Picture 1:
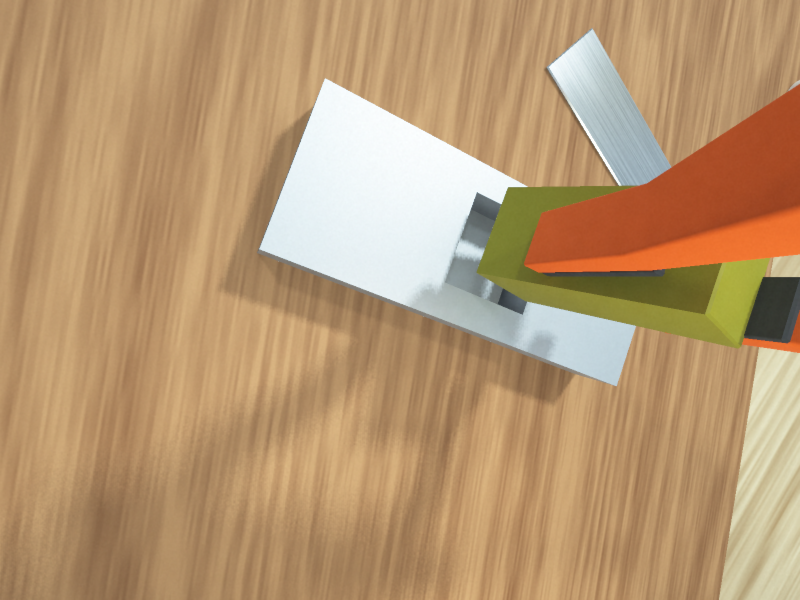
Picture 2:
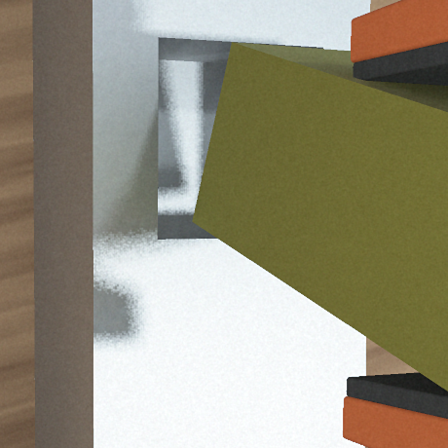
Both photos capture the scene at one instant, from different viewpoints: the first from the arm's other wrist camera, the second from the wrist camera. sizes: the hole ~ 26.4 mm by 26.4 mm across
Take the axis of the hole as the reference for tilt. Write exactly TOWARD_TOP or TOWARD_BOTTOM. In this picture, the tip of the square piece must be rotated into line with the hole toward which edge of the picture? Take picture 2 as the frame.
TOWARD_BOTTOM
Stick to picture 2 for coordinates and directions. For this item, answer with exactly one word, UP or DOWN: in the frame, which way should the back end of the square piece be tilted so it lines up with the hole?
UP
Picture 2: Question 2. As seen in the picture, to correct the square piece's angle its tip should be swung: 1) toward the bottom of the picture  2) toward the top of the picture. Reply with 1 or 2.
1
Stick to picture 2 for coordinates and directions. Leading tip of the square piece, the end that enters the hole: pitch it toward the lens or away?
Toward the lens
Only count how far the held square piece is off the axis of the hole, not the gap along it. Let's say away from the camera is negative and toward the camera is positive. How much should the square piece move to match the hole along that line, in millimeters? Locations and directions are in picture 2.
+1.9 mm
